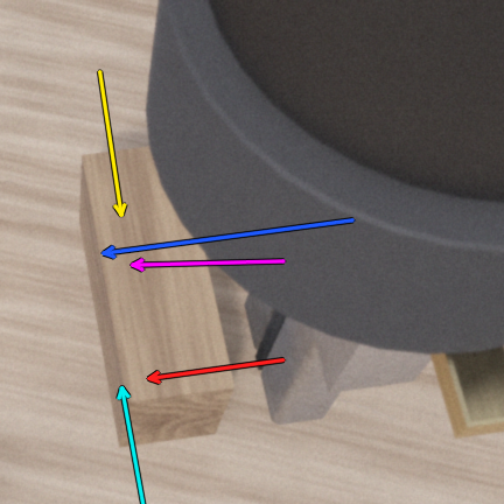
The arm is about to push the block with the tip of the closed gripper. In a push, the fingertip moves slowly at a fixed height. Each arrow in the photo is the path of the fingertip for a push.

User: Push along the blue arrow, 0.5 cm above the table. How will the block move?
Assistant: It slides, and turns counterclockwise by about 35° (seen from above).
